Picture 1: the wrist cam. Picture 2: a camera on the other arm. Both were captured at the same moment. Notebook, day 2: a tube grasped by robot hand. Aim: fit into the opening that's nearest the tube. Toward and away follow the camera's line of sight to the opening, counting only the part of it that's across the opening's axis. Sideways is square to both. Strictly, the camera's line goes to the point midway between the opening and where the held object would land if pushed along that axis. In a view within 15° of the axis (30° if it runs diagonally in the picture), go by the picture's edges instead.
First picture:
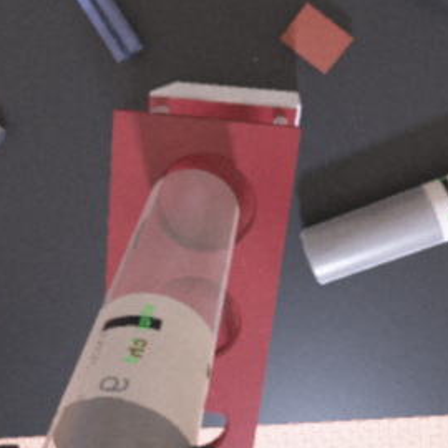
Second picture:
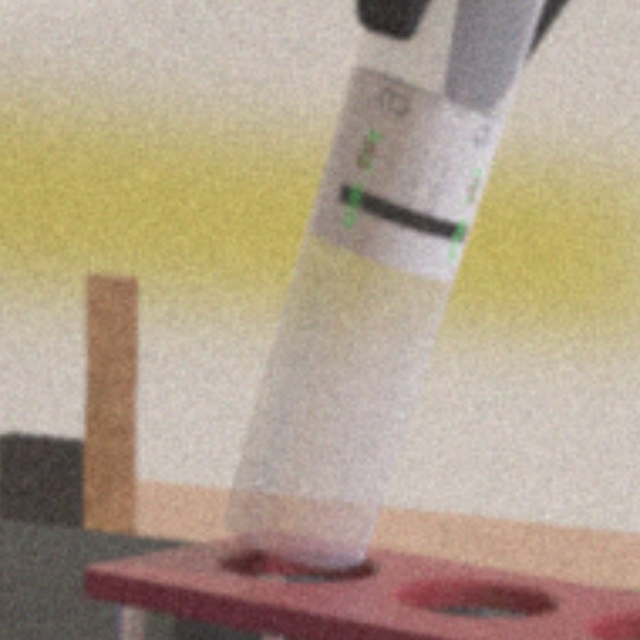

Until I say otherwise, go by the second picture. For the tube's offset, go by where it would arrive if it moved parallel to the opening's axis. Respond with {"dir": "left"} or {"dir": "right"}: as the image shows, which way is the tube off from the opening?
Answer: {"dir": "left"}
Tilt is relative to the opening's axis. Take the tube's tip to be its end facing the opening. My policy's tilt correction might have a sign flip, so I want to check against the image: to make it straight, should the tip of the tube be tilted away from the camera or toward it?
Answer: The tip should be tilted toward the camera.
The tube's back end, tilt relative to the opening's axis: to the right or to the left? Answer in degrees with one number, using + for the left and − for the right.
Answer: -14
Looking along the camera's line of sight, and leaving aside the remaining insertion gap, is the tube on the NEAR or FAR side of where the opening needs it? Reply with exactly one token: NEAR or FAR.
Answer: NEAR
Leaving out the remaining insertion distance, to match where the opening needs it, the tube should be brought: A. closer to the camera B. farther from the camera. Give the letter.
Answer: B
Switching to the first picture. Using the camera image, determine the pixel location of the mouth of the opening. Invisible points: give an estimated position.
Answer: [204, 204]
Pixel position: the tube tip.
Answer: [193, 208]
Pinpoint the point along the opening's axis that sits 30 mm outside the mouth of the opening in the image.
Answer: [189, 233]
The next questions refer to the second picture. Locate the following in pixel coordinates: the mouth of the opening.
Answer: [299, 564]
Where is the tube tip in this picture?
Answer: [293, 540]
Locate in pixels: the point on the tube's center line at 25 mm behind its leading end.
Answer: [330, 419]
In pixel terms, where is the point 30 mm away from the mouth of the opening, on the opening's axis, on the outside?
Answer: [305, 409]
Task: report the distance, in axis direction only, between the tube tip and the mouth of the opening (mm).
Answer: 5.1
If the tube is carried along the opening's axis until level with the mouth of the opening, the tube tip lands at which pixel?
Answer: [292, 566]
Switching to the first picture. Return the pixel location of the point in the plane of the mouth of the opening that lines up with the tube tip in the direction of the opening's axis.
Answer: [196, 203]
